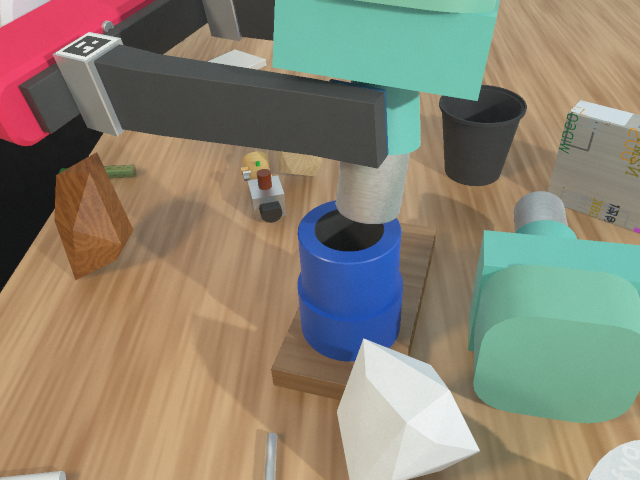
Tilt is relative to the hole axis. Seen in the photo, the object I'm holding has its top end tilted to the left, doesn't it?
No

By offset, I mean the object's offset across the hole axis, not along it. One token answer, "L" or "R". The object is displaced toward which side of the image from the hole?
R

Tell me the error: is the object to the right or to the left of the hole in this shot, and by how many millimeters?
To the right, 7 millimeters

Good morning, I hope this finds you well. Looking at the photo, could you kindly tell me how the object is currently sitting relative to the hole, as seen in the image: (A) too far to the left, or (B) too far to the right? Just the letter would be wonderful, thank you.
B

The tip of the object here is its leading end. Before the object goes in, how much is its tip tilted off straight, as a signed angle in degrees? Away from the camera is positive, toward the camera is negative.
-9°

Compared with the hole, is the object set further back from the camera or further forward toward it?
Further forward

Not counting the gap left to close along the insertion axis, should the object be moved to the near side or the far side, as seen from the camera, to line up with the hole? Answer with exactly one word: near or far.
far

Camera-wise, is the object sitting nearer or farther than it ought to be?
nearer
